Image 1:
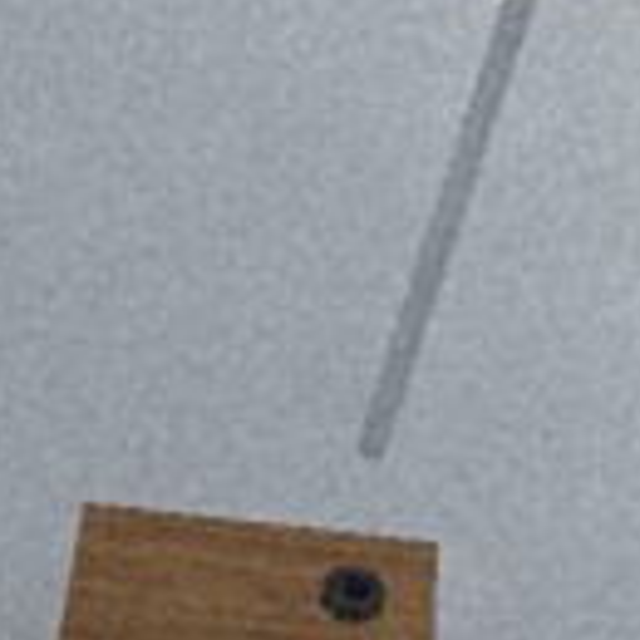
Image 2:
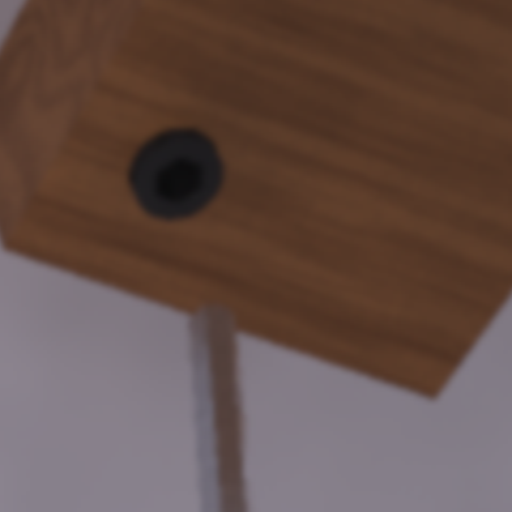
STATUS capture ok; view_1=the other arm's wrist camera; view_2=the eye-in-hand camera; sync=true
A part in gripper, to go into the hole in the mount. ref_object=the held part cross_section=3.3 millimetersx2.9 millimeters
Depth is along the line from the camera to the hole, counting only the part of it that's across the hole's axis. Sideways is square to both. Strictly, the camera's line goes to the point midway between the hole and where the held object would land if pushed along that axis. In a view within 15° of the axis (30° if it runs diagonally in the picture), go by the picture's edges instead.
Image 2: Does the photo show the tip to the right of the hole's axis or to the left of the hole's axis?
left
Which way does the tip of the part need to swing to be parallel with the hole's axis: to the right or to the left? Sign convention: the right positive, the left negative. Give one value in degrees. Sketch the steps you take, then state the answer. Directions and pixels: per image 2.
Tip at (212, 322)
20 mm back along its center line: (224, 475)
If it were straight, that would be at (278, 471)
The difference has a component of 51.0 px to the left
At about 16.3 px/mm, that's 51.0 / 16.3 = 3.1 mm
Its tail end leans asin(3.1 / 20) = 9° that way, so its tip points to the right
Answer: -9
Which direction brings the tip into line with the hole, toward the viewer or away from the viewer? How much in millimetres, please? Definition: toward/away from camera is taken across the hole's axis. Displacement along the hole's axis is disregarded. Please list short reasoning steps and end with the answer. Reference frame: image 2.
Image 2: tip at (212, 322), hole at (179, 180)
Image 1: tip at (370, 451), hole at (354, 588)
Let g be the gap along the axis, d the offset away from image 2's camera, and s the offset to the right in image 2
s ≈ -1.9 mm
In image 2 it looks 10.1 mm out along the axis: 0.5 g + 0.87 d + 0.01 s = 10.1
In image 1 it looks 14.0 mm out along the axis: 0.7 g + 0.41 d - 0.58 s = 14.0
Solving: g = 17.5 mm, d = 1.6 mm
Answer: toward, 1.6 mm
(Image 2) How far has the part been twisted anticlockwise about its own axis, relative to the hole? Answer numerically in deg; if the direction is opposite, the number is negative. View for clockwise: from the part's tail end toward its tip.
19
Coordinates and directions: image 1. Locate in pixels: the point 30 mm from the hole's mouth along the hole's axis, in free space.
(384, 375)
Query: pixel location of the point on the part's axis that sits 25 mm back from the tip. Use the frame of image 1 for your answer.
(435, 255)
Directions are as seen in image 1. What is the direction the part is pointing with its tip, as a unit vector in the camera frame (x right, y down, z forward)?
[-0.18, 0.81, 0.56]
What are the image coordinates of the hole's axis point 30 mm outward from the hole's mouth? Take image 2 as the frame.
(272, 381)
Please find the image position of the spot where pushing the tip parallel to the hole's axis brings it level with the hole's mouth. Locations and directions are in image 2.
(162, 211)
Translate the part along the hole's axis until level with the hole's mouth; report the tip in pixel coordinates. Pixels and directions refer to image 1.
(353, 570)
